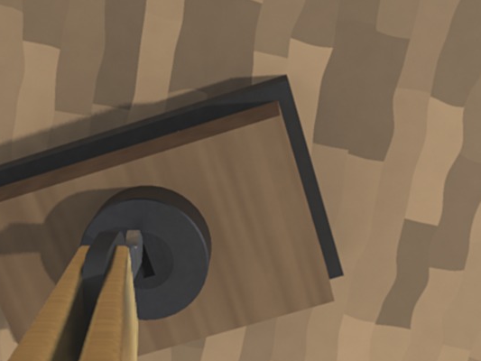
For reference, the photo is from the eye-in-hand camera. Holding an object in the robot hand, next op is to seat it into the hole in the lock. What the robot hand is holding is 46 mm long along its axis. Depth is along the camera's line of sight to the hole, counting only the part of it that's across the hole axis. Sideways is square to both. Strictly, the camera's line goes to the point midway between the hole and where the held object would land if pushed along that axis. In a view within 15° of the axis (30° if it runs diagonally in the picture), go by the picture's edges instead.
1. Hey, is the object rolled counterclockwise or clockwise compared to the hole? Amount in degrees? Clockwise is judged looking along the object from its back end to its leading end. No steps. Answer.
17 deg clockwise
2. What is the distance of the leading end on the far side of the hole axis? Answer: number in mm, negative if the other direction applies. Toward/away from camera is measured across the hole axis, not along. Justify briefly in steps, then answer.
Leading end at [136, 242], hole at [143, 261]
Gap along the axis ≈ 0.2 mm
Pushed straight in, it lands at [136, 241]
Its miss has a component of 14.8 px toward the camera
Scale that way ≈ 4.21 px/mm
Offset = 14.8 / 4.21 = 3.5 mm
Answer: -3.5
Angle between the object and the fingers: 16 deg
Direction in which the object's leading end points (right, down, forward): [0.00, -0.36, 0.93]
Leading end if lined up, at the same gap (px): [143, 261]
